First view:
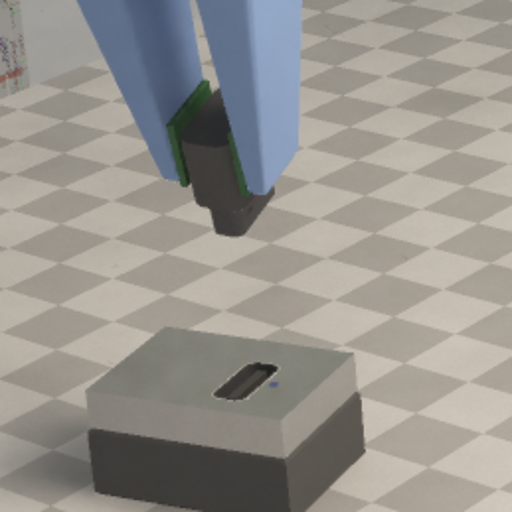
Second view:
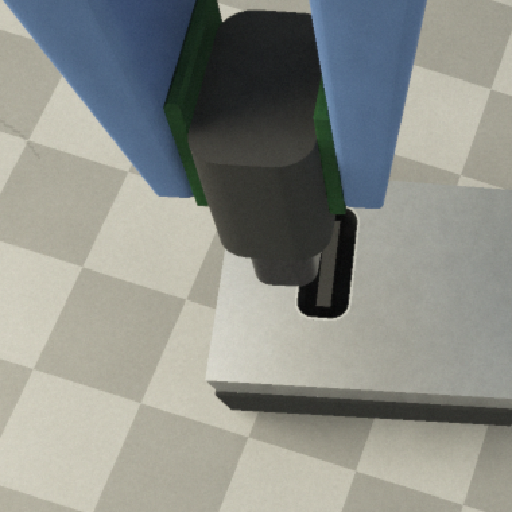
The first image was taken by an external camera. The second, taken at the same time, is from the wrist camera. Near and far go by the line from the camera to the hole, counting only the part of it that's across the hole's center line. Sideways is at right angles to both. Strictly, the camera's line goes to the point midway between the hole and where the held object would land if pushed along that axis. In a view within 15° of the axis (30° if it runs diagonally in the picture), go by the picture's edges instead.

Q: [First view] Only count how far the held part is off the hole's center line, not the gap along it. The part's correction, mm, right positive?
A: -3 mm
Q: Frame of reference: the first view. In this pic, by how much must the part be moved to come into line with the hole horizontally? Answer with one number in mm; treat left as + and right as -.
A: +3 mm
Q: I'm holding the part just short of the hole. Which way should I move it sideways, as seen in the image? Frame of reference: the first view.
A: Left.
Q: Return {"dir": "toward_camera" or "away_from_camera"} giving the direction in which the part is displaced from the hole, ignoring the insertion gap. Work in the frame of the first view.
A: {"dir": "away_from_camera"}
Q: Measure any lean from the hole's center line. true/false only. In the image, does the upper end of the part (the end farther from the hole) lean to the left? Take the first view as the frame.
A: true
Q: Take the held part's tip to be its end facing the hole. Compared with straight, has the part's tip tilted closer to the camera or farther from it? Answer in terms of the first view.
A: Farther from the camera.
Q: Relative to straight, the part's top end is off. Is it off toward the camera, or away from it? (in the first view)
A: toward
